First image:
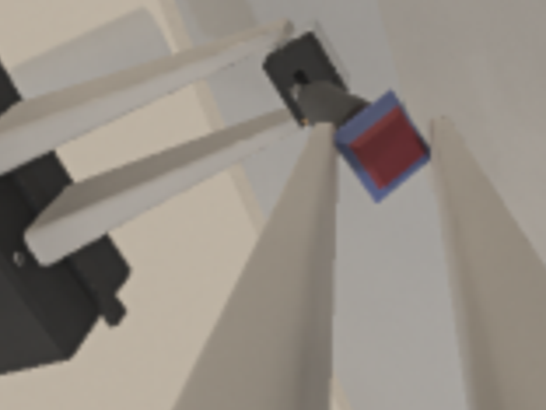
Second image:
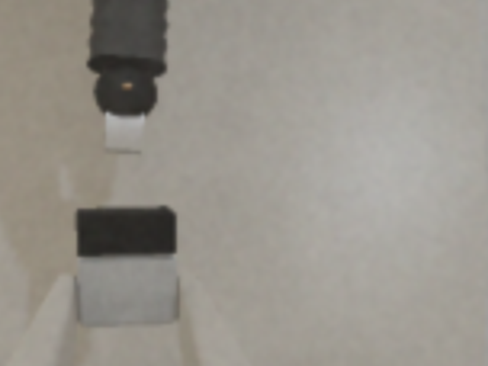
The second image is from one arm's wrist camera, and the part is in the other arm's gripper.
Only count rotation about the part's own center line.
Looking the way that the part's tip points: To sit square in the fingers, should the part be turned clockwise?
yes
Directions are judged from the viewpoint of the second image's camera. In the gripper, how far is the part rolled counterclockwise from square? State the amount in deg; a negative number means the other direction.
-30
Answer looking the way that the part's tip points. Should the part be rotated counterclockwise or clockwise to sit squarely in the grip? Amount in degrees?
30° clockwise
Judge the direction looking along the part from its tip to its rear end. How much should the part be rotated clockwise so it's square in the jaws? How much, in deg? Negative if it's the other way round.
-30
